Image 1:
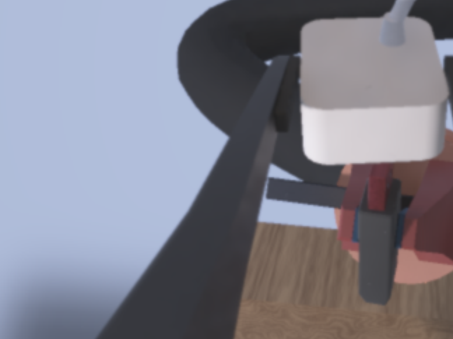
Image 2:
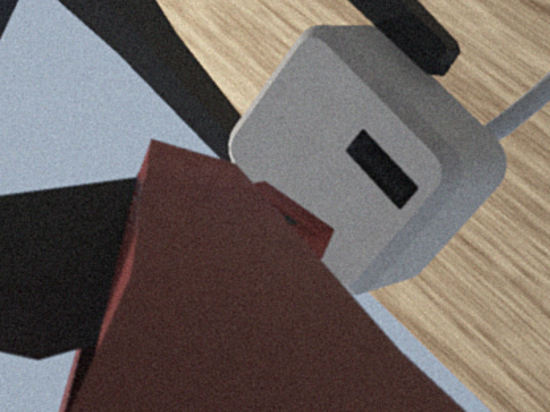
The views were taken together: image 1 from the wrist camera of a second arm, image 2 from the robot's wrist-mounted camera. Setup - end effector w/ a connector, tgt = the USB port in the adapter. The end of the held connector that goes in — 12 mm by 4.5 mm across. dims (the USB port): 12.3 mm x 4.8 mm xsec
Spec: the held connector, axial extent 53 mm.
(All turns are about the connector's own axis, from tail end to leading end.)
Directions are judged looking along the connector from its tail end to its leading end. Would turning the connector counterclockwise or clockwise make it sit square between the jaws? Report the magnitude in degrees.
0°
